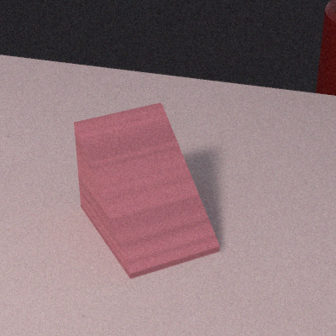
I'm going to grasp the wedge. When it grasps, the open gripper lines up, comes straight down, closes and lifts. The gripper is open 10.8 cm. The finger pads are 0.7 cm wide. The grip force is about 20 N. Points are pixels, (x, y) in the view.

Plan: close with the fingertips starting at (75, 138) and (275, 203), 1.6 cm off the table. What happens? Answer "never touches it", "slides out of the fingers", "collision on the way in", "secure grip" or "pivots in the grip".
slides out of the fingers
